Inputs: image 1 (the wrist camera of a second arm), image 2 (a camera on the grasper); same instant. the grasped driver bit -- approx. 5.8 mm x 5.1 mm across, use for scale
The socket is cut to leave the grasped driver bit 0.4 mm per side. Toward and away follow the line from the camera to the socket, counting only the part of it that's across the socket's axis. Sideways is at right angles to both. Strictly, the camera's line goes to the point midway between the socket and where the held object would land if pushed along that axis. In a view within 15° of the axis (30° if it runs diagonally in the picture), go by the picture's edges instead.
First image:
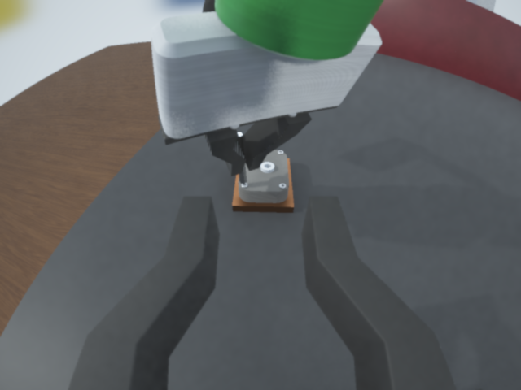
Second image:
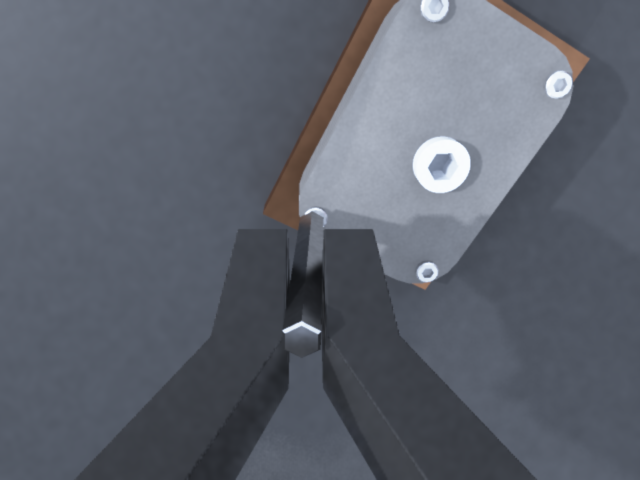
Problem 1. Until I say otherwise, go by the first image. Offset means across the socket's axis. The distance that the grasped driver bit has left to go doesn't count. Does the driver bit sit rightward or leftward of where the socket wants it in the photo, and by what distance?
Leftward, 19.6 mm
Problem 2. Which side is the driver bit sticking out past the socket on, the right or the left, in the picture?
left
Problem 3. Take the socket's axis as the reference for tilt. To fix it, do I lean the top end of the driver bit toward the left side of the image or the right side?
Right side
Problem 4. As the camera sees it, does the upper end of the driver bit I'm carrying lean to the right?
No
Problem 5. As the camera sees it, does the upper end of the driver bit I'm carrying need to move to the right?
Yes
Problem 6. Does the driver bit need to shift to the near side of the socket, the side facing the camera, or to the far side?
far
